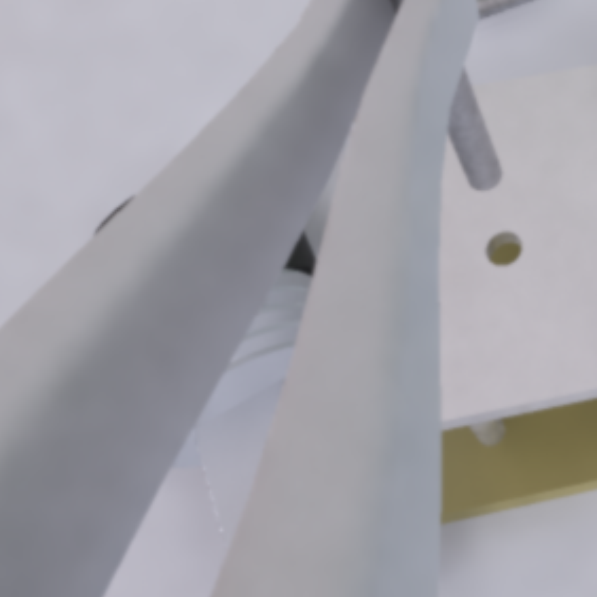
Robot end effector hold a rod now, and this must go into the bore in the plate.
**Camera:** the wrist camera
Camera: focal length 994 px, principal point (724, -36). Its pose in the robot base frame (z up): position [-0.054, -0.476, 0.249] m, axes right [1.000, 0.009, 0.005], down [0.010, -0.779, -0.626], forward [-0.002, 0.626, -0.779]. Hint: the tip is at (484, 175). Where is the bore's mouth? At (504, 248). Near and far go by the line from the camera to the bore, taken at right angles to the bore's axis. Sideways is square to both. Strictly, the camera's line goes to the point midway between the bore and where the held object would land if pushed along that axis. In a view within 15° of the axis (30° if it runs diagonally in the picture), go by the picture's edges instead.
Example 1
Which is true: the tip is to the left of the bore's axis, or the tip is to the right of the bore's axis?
right
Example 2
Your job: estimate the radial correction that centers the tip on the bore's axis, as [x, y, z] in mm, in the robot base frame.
[-0.7, -2.1, 0.0]
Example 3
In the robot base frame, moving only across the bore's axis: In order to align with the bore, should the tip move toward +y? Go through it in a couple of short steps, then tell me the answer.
Move to the right ≈ -1.6 mm, along [0.88, 0.47, 0.00]
Move away from the viewer ≈ -1.5 mm, along [-0.47, 0.88, 0.00]
y: -1.6 × 0.47 + -1.5 × 0.88 = -2.1 mm
Answer: no
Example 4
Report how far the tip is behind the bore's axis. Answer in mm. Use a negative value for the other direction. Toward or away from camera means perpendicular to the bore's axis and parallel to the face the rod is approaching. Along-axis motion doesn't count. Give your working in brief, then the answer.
Tip at (484, 175), bore at (504, 248)
Gap along the axis ≈ 24.3 mm
Pushed straight in, it lands at (509, 237)
Its miss has a component of 7.6 px away from the viewer
Scale that way ≈ 5.12 px/mm
Offset = 7.6 / 5.12 = 1.5 mm
Answer: 1.5
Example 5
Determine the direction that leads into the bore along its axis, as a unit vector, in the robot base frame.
[0.00, 0.00, -1.00]
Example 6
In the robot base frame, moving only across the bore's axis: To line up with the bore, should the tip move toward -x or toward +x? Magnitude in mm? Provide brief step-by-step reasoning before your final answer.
Move to the right ≈ -1.6 mm, along [0.88, 0.47, 0.00]
Move away from the viewer ≈ -1.5 mm, along [-0.47, 0.88, 0.00]
x: -1.6 × 0.88 + -1.5 × -0.47 = -0.7 mm
Answer: -x, 0.7 mm
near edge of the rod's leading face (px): (490, 189)
